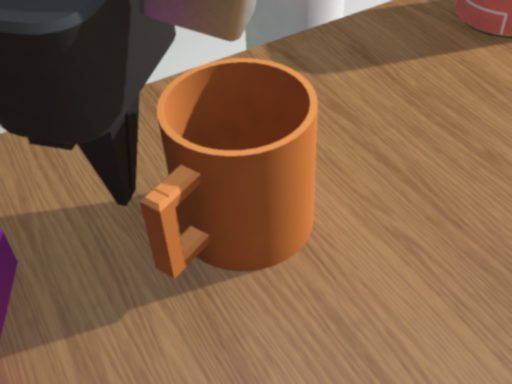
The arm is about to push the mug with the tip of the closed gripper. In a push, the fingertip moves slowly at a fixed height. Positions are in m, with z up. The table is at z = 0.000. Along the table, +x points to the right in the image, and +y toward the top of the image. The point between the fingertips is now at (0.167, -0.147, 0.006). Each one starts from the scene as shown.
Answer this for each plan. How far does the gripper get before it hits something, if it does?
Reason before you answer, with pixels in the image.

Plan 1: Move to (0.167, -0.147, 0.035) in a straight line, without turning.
Path of the gripper's tip: (127, 198) to (117, 162)
Height above the table: 0.006 m to 0.035 m
Nothing is in the way.
Answer: All the way

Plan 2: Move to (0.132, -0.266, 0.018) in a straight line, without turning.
Path of the gripper's tip: (127, 198) to (1, 378)
Height above the table: 0.006 m to 0.018 m
Nothing is in the way.
Answer: All the way

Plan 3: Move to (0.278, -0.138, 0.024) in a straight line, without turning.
Path of the gripper's tip: (127, 198) to (319, 160)
Height above the table: 0.006 m to 0.024 m
After 0.021 m, a finger hits the mug at (166, 90).
Answer: About 0.021 m
